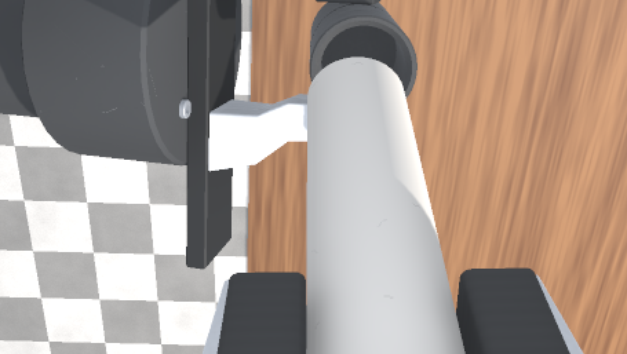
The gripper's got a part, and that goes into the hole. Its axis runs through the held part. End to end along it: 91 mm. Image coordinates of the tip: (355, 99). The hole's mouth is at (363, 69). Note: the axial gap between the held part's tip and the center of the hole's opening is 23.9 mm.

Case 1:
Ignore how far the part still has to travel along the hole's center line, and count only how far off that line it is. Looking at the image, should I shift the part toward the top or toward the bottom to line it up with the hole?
Shift it toward the top of the image.
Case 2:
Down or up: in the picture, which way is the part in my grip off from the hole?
down
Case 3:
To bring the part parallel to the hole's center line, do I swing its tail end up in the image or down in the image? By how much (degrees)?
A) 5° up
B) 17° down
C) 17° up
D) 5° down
C
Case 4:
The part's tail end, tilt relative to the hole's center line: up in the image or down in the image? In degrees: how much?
down, 17°
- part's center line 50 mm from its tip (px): (377, 294)
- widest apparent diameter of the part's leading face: 97 px
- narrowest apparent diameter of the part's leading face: 82 px
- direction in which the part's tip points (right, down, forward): [-0.03, -0.52, 0.85]
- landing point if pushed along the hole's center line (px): (349, 73)
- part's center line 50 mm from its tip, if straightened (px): (379, 200)
